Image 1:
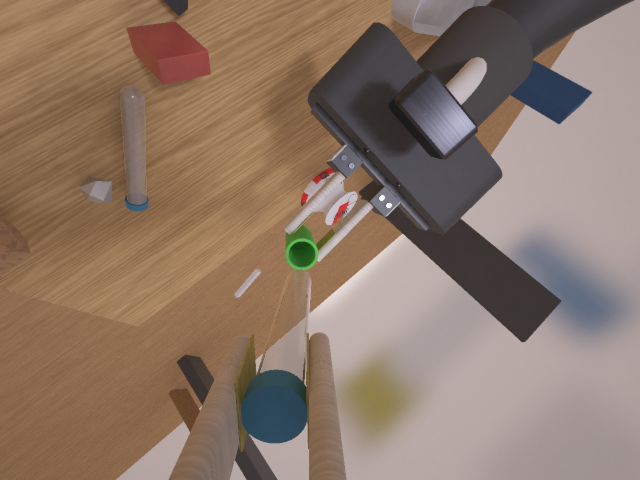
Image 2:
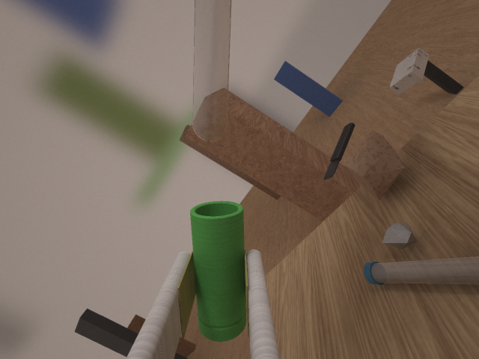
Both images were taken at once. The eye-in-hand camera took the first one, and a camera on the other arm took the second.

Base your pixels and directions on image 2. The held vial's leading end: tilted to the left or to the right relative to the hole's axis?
Left
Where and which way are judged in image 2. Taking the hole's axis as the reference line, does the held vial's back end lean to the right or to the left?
Right
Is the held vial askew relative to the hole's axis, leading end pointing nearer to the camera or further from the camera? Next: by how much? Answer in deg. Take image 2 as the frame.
Nearer, 4°
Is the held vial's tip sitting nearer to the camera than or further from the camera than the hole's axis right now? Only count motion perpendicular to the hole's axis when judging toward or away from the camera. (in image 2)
Further
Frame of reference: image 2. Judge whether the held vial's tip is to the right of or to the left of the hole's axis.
Left
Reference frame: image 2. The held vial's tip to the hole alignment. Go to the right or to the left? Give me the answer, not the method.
Right
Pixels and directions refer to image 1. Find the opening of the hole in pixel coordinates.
(301, 254)
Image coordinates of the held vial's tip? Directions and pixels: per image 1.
(299, 277)
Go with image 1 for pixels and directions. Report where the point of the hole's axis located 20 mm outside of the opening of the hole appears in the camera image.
(303, 262)
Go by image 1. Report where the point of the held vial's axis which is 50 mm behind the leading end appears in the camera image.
(292, 314)
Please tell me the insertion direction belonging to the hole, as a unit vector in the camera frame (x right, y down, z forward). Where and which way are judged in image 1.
[-0.11, -0.22, 0.97]
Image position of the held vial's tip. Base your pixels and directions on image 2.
(209, 141)
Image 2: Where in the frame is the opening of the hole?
(216, 208)
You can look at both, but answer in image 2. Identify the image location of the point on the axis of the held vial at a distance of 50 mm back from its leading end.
(212, 21)
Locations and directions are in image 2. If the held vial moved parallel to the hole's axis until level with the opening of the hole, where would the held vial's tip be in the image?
(212, 203)
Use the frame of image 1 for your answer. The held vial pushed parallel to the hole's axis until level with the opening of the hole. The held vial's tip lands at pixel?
(297, 264)
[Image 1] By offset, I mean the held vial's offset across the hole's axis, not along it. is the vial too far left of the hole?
yes
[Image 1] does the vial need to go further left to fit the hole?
no
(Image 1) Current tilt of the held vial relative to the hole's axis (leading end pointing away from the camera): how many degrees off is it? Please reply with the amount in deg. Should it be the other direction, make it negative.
1
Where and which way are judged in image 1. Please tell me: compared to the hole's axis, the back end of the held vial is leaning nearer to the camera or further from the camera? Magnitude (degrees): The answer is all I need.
Nearer, 1°
